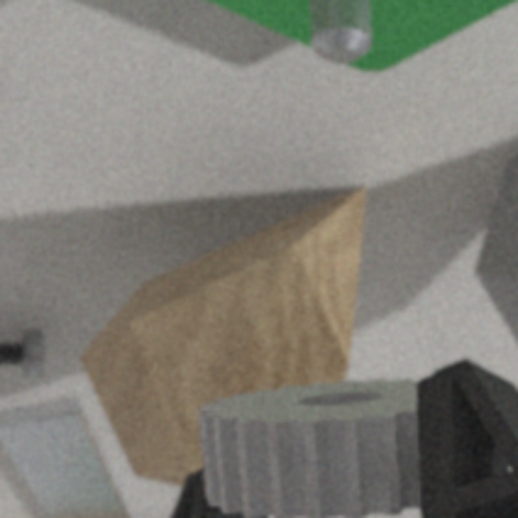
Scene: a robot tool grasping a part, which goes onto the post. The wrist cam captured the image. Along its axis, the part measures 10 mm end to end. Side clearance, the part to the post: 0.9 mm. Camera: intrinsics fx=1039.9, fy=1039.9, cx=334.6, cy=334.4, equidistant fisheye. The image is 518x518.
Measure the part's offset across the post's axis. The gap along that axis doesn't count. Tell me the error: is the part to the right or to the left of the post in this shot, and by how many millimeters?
To the left, 1.4 millimeters

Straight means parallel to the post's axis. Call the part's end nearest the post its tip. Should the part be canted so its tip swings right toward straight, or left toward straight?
Right

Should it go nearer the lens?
No

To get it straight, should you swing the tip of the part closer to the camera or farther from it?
farther

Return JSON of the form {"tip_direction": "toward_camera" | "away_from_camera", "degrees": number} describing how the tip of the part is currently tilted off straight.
{"tip_direction": "toward_camera", "degrees": 21}

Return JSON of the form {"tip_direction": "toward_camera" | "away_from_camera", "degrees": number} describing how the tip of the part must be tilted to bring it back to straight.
{"tip_direction": "away_from_camera", "degrees": 21}
